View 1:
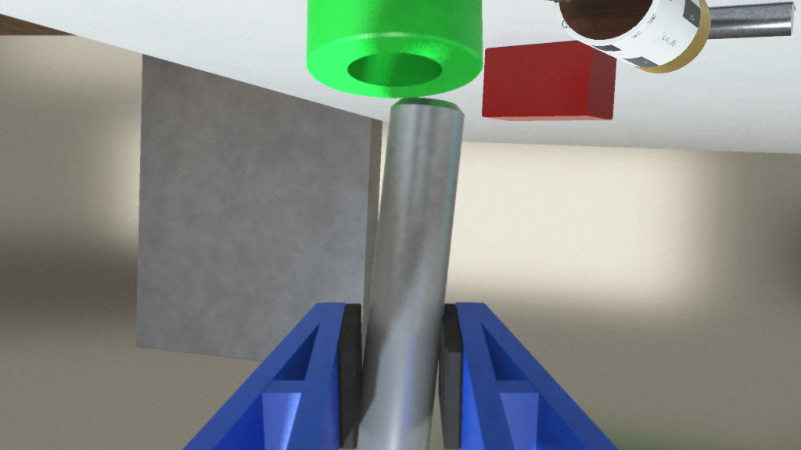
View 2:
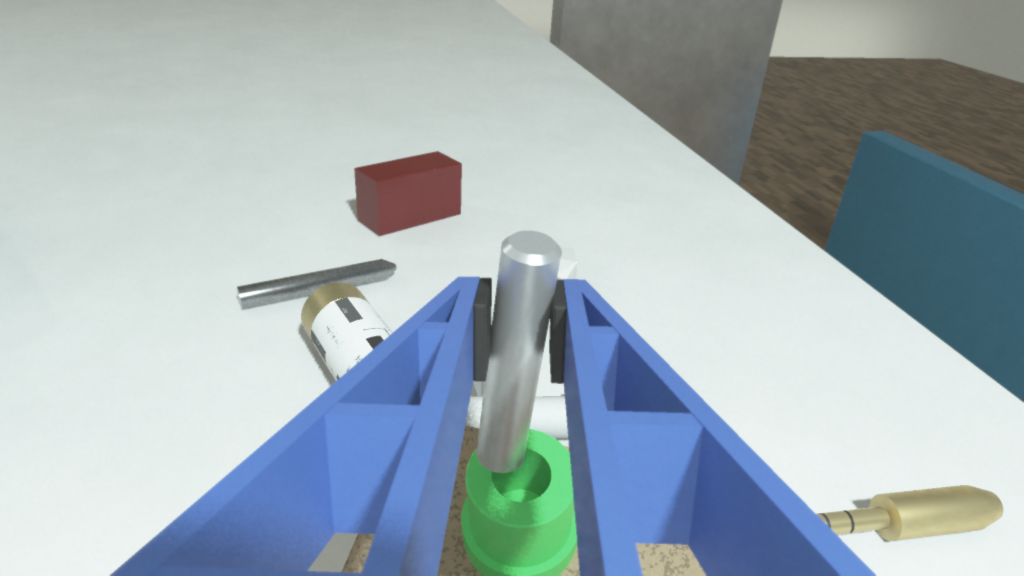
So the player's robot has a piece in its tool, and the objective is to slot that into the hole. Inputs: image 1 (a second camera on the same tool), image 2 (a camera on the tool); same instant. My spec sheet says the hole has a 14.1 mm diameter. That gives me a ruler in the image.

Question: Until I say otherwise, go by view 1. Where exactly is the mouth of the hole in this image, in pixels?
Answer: (394, 70)
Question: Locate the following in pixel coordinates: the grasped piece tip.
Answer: (428, 103)
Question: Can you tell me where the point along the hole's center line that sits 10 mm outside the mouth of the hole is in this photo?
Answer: (394, 136)
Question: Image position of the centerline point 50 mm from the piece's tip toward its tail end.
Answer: (392, 436)
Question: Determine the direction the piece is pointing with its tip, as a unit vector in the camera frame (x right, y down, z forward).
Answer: [0.11, -0.99, 0.01]
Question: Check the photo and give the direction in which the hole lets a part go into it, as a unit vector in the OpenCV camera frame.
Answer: [0.00, -0.99, 0.16]
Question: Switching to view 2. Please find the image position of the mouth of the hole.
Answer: (521, 474)
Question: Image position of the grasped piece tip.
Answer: (499, 457)
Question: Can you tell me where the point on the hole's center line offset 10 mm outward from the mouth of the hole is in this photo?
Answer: (521, 450)
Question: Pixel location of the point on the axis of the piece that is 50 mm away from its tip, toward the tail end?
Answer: (527, 278)
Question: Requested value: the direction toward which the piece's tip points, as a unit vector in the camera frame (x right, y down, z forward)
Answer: [-0.11, 0.82, 0.57]
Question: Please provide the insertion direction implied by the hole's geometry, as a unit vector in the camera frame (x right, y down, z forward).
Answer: [0.00, 0.73, 0.69]
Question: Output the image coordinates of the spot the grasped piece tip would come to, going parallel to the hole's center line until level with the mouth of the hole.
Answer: (500, 467)
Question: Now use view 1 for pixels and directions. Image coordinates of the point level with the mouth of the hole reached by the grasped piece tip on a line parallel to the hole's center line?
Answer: (428, 74)
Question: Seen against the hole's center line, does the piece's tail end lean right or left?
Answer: Left
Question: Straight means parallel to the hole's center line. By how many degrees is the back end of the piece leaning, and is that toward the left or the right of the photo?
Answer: 6°, toward the left.
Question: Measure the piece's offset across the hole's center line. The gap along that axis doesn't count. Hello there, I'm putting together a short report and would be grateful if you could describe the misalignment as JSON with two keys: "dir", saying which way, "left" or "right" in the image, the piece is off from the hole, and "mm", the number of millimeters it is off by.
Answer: {"dir": "right", "mm": 5.0}
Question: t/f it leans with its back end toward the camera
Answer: false
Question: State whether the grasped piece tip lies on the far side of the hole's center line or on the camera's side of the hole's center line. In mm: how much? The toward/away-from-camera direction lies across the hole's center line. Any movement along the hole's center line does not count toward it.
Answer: Far side, 1.6 mm
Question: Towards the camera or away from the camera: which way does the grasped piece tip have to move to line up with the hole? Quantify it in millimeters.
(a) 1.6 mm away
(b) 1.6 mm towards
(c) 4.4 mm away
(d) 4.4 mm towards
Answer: b
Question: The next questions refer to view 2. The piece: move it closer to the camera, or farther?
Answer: Closer
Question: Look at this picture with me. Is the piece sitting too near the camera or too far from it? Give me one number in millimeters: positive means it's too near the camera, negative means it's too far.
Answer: -1.7 mm
